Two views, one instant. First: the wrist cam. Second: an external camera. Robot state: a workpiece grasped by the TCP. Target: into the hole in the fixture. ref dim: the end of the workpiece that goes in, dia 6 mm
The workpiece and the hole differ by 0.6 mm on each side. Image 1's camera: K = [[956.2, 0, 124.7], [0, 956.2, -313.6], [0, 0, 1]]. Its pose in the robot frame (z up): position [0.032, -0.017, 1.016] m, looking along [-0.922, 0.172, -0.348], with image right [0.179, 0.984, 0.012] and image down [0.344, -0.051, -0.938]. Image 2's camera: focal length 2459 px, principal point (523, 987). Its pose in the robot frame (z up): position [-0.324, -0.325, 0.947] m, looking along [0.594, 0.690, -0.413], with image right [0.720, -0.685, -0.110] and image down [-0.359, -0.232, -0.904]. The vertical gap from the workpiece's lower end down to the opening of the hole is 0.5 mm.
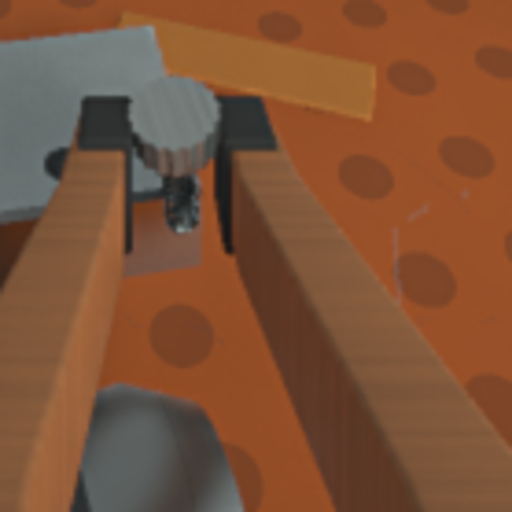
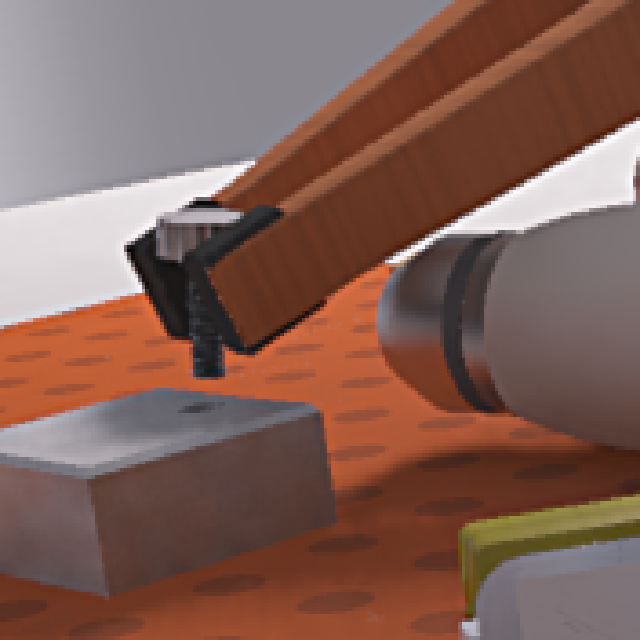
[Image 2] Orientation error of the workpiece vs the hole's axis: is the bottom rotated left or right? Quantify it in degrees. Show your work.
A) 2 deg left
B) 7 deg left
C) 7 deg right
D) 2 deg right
Bottom at (208, 376)
20 mm back along its center line: (203, 251)
If it were straight, that would be at (188, 251)
The difference has a component of 14.2 px right
At about 6.19 px/mm, that's 14.2 / 6.19 = 2.3 mm
Its back end leans asin(2.3 / 20) = 7° that way, so its bottom points left
Answer: B
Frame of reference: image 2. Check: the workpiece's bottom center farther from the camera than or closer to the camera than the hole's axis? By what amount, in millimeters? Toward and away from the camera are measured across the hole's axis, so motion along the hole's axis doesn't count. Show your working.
Image 2: bottom at (208, 376), hole at (202, 407)
Image 1: bottom at (182, 218), hole at (63, 163)
Let g be the gap along the axis, d the offset away from image 2's camera, and s the offset to the right in image 2
s ≈ 1.9 mm
In image 2 it looks 4.8 mm out along the axis: 0.98 g + 0.18 d = 4.8
In image 1 it looks 19.9 mm across the axis (right is positive): 0.88 d - 0.48 s = 19.9
Solving: g = 0.6 mm, d = 23.6 mm
Answer: farther, 23.6 mm
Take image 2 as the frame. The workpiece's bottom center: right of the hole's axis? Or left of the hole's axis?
right
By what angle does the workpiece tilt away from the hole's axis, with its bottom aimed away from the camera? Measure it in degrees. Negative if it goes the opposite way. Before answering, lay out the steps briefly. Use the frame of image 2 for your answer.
If it were straight, the workpiece would be seen about 80° from end-on
It's seen about 78° from end-on
Its back end leans 80 - 78 = 2° closer to the camera, so its bottom points farther from the camera
Answer: 2
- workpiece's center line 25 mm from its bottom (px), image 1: (174, 113)
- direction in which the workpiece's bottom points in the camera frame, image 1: [0.08, 0.90, 0.43]
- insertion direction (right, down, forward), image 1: [-0.01, 0.94, 0.35]
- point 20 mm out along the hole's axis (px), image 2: (180, 276)
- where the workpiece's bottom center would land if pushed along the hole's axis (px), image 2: (209, 379)
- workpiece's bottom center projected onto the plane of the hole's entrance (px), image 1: (182, 220)
